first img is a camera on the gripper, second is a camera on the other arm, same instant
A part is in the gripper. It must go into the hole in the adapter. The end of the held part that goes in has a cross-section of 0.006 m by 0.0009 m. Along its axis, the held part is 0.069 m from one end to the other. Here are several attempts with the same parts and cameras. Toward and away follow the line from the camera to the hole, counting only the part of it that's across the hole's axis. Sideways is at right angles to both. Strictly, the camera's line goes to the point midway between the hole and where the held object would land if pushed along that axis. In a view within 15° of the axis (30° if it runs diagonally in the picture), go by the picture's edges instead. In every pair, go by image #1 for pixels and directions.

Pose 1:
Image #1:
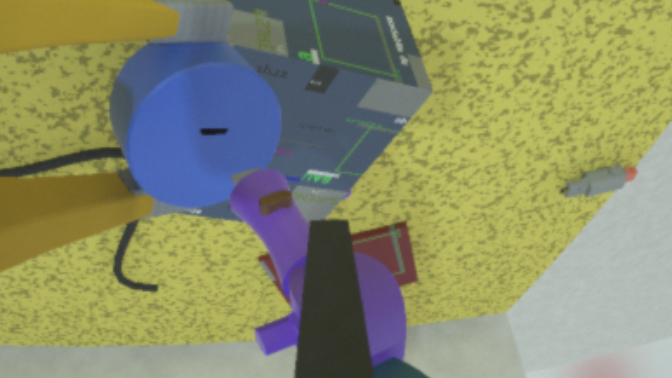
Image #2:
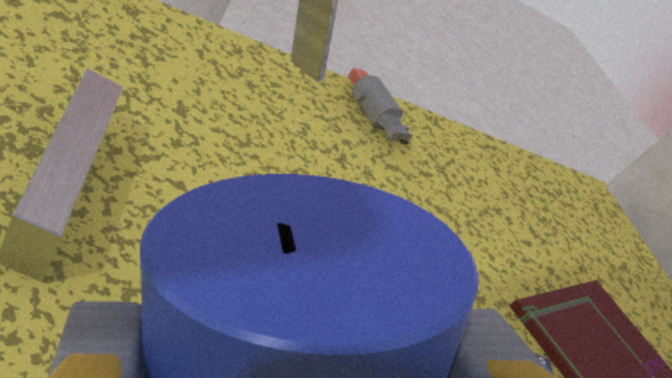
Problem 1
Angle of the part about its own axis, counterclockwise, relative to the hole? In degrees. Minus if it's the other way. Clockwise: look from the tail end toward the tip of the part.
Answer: 17

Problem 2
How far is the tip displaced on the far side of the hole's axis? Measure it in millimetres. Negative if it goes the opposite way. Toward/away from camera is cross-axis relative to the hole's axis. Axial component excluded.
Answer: 0.1

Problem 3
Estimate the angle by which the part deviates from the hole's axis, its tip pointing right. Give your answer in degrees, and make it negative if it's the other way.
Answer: 1

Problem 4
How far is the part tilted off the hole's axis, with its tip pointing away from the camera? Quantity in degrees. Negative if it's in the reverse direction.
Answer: -2

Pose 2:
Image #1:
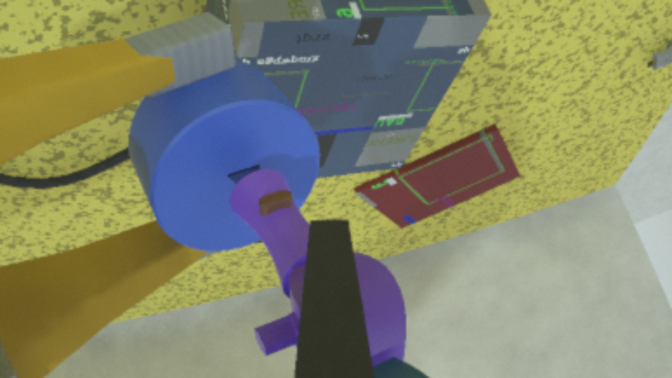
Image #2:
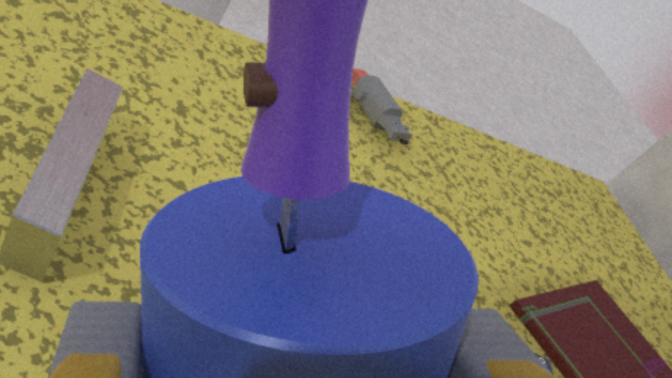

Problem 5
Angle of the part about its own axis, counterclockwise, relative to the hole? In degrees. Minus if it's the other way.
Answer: 0

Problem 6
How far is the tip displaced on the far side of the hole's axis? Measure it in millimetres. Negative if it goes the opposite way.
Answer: 0.0

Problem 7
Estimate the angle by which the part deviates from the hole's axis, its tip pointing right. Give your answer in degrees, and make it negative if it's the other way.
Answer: 0

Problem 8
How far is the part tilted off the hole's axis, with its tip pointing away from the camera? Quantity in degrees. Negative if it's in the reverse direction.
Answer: 0

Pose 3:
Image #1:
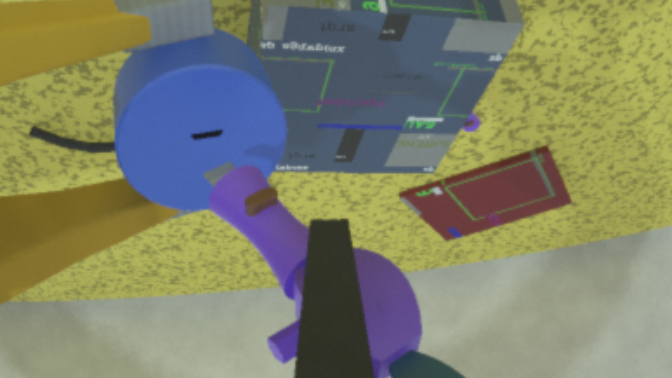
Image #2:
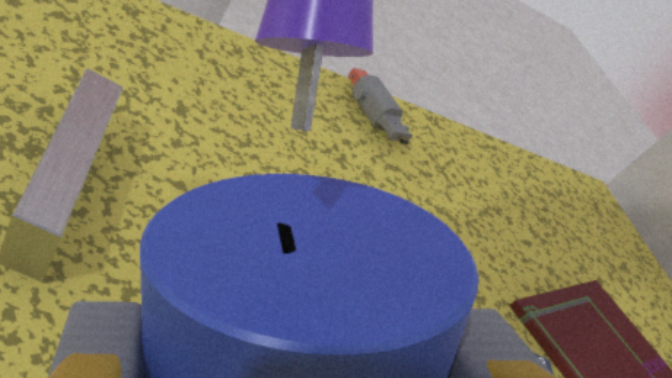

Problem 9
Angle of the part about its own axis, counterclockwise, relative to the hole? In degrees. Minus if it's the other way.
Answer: 2

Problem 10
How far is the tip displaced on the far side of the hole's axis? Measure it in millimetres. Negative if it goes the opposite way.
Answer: 0.0

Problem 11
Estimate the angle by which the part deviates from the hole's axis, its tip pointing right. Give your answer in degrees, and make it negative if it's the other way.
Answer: -20

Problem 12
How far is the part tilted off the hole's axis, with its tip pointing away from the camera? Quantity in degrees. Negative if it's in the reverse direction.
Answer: -8

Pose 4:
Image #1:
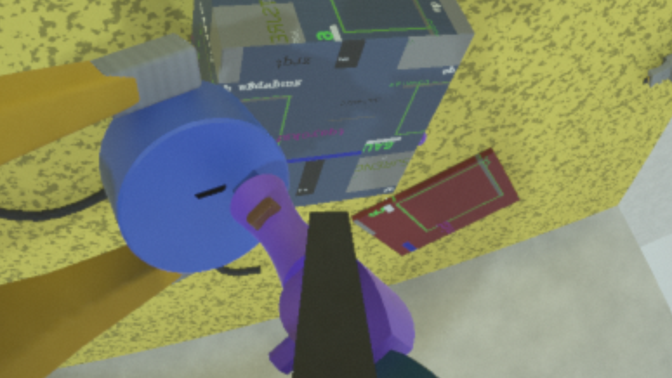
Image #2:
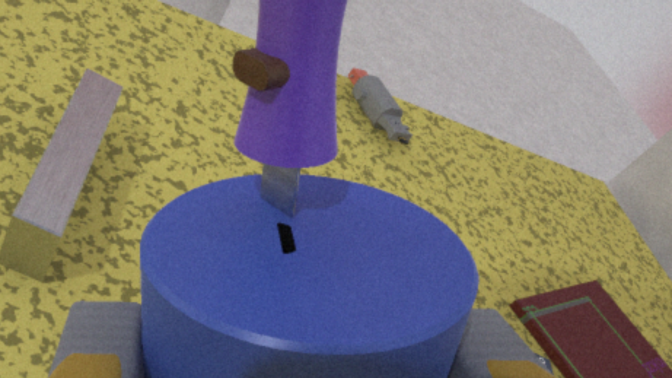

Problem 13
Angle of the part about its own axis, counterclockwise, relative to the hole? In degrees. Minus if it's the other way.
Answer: 31

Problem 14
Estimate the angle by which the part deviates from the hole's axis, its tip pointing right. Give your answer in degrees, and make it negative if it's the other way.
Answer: 0

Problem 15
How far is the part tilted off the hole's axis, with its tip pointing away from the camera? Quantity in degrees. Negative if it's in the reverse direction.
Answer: 0
